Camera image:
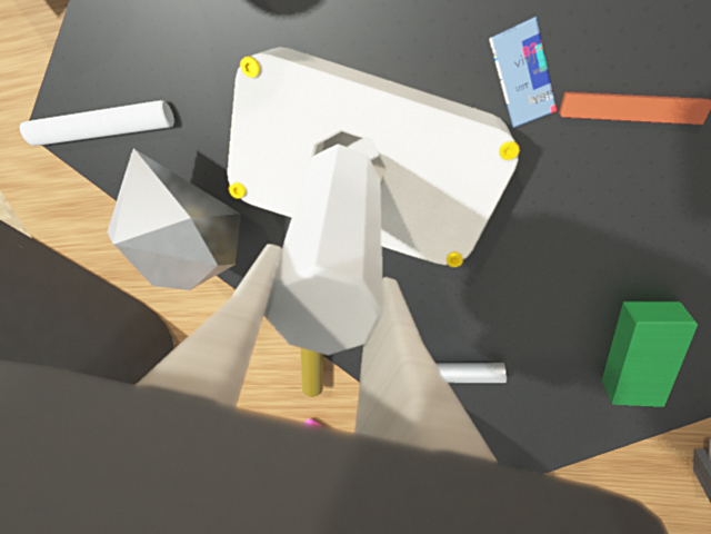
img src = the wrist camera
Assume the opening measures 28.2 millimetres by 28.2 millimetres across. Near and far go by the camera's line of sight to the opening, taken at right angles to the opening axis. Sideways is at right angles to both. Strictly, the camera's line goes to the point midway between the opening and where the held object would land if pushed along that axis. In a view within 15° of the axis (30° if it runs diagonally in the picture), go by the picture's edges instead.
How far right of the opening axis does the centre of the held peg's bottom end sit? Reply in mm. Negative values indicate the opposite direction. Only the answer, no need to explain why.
+0.1
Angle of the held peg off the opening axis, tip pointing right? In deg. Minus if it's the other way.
-8
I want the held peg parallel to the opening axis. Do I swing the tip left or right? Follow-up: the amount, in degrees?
8 deg right
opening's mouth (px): (346,170)
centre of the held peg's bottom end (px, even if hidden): (342,180)
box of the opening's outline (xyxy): [310, 133, 383, 204]
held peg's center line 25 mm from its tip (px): (337,214)
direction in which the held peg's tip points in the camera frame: [0.04, -0.60, 0.80]
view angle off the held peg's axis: 26 deg
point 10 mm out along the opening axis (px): (342,180)
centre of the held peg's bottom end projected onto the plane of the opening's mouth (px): (347,170)
